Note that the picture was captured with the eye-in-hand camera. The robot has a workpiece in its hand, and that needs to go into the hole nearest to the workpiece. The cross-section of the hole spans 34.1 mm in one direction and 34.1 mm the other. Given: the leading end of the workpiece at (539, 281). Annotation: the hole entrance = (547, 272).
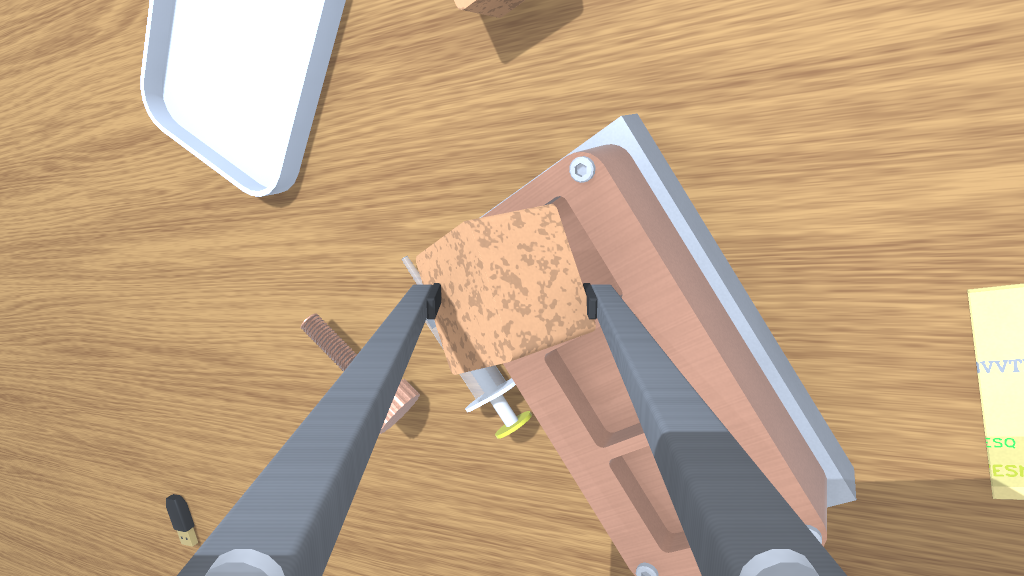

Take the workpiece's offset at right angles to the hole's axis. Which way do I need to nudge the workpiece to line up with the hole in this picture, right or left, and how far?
Left, 4.1 mm
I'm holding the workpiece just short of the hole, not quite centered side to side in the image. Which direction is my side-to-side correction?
Leftward.
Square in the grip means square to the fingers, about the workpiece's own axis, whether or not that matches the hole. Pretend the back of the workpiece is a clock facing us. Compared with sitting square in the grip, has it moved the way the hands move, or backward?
It has moved backward, 32°.
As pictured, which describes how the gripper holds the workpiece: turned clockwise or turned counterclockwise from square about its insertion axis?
It's held turned counterclockwise from square.
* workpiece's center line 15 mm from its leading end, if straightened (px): (515, 297)
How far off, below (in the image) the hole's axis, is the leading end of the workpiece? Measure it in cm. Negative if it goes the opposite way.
-0.23
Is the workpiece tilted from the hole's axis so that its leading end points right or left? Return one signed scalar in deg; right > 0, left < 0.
28
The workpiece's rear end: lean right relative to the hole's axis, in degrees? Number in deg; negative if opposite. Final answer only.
-28
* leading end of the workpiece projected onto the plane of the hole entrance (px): (560, 266)
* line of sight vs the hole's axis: 28°
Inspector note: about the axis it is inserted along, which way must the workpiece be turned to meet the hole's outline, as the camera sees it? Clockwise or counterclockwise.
counterclockwise
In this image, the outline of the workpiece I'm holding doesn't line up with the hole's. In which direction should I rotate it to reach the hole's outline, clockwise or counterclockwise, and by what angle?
Counterclockwise, 7°.
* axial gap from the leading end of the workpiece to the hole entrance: 1.51 cm
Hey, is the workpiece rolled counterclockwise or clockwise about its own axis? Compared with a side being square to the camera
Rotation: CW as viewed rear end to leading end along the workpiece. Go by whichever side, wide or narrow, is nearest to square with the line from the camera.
counterclockwise
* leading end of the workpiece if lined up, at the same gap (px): (525, 287)
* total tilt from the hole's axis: 28°
